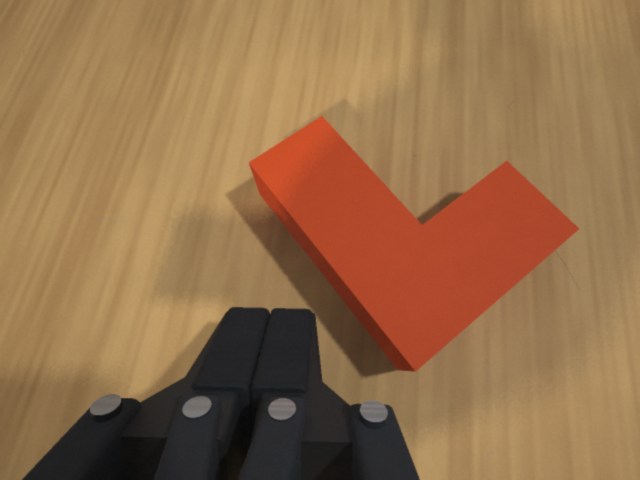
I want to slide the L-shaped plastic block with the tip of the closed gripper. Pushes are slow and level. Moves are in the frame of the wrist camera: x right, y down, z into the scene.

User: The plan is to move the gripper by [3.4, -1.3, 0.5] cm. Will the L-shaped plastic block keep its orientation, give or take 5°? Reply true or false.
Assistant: false
